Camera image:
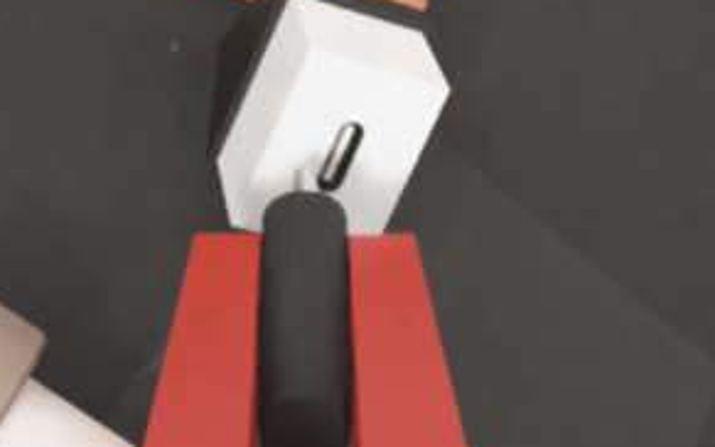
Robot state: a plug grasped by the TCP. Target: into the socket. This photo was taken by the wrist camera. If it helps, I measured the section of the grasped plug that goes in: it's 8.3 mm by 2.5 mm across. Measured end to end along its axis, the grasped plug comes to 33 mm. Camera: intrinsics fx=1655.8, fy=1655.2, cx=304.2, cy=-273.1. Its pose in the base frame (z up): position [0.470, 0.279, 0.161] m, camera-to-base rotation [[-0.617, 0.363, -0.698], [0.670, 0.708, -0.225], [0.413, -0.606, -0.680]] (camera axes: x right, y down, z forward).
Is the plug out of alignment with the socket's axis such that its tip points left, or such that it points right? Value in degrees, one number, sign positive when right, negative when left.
10
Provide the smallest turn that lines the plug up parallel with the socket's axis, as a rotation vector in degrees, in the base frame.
[2, -8, 6]
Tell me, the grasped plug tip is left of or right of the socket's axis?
Left
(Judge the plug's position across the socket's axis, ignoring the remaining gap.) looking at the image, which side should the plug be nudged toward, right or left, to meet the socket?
right
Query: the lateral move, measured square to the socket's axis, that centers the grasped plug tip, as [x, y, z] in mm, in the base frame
[-3.5, 1.5, 2.9]
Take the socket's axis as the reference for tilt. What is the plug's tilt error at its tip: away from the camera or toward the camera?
The tip is off by 2° toward the camera.
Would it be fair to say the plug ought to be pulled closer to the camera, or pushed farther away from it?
pulled
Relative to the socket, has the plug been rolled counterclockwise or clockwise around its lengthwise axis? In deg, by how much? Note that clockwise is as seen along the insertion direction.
Counterclockwise, 23°
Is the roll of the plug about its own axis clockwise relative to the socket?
No
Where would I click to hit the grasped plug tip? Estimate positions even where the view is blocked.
[304, 197]
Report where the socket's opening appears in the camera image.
[340, 157]
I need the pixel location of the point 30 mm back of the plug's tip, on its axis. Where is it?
[304, 418]
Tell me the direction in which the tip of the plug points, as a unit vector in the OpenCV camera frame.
[0.00, -0.37, 0.93]
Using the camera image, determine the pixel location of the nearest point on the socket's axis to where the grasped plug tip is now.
[347, 177]
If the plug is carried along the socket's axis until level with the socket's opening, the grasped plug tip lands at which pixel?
[298, 176]
